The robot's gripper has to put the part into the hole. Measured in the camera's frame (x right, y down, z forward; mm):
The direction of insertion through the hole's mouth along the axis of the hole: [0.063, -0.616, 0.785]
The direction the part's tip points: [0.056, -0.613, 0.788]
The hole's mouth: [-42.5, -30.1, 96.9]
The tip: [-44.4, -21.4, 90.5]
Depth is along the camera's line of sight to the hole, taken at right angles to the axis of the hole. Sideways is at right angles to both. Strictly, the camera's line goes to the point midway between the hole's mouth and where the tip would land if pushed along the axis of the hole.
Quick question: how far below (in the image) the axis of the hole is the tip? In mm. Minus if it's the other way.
1.5
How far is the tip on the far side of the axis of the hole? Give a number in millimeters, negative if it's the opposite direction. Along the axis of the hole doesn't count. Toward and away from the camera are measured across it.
2.8
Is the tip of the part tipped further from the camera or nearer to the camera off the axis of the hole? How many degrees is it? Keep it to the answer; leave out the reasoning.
0°
